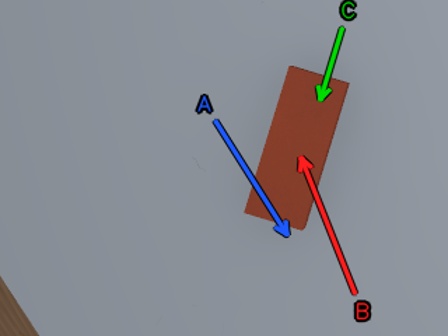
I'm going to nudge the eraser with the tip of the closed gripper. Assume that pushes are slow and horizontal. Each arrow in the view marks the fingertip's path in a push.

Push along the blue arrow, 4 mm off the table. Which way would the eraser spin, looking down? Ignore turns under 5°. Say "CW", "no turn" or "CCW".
CCW
